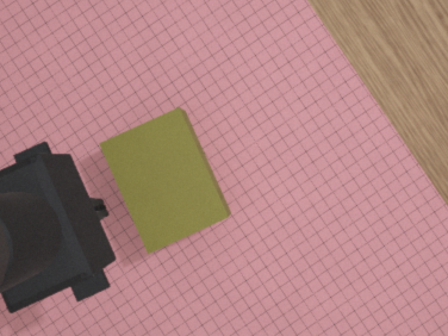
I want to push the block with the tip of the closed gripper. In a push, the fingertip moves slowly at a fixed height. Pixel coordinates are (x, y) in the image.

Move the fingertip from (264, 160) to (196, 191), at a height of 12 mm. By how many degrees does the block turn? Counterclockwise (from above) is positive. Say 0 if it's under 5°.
-12
